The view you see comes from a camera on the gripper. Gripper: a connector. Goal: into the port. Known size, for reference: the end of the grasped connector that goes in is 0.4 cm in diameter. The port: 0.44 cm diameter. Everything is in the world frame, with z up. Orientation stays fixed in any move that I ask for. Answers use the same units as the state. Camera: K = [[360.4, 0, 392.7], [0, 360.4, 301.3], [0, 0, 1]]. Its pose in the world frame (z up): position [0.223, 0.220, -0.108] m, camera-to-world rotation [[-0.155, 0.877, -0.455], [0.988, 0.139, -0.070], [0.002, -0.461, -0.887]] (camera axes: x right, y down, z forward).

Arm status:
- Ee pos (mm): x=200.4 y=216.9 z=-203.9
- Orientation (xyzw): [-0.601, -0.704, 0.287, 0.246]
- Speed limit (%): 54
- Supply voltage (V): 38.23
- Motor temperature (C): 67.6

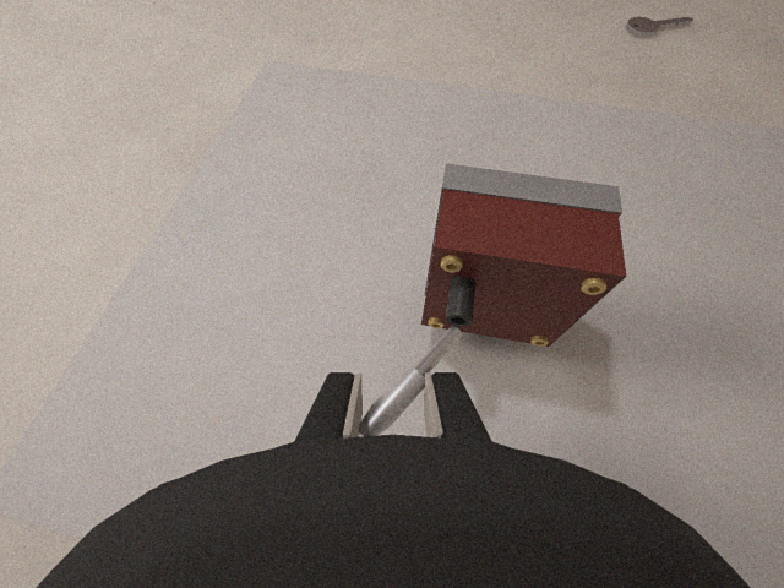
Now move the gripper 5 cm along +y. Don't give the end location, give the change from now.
x=0.0 y=50.0 z=0.0

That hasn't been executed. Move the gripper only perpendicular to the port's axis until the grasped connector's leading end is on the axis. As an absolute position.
x=200.4 y=216.7 z=-202.5
